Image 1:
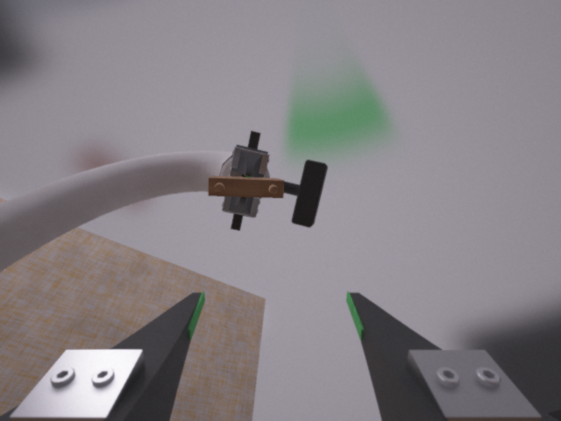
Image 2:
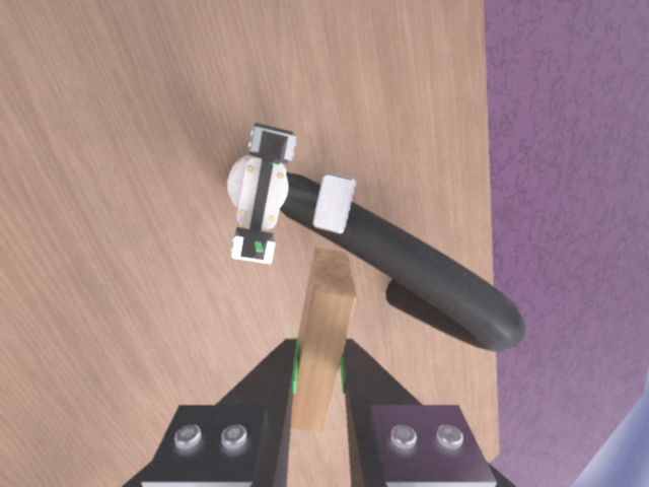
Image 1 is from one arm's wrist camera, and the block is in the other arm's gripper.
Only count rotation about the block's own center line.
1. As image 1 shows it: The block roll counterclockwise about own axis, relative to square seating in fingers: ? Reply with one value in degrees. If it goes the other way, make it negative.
10
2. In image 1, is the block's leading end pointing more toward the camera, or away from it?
Toward
